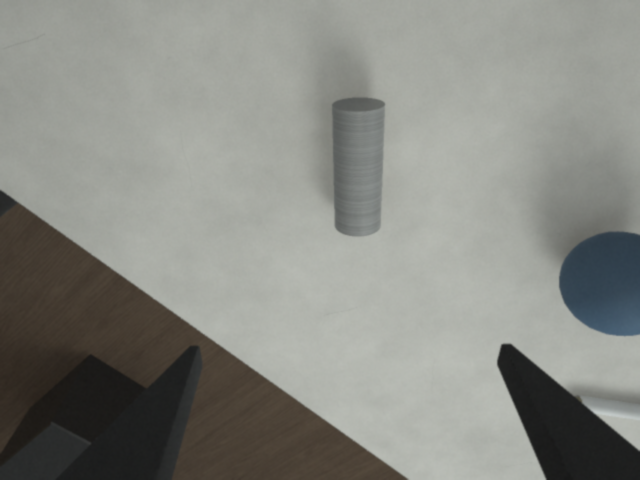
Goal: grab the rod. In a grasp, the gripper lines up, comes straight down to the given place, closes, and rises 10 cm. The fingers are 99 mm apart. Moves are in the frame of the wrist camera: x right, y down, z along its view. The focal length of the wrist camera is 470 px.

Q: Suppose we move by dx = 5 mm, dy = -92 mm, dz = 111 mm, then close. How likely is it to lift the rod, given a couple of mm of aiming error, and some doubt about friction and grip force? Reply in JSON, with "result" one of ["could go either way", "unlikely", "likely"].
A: {"result": "could go either way"}

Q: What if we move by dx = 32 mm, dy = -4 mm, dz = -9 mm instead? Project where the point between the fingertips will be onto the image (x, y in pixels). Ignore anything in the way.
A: [454, 347]

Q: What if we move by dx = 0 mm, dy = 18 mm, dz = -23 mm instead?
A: [355, 438]
